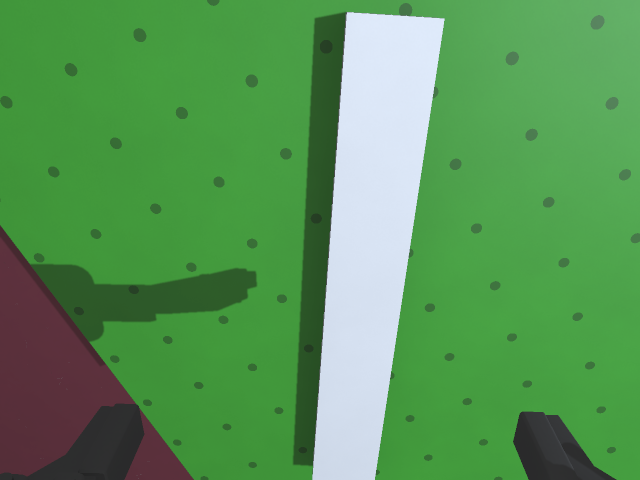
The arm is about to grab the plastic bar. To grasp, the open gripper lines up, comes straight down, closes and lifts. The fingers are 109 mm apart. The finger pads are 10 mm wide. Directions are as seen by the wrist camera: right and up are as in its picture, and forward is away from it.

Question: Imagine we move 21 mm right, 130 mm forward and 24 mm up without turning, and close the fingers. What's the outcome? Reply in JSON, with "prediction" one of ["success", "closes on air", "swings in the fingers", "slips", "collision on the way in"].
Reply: {"prediction": "success"}
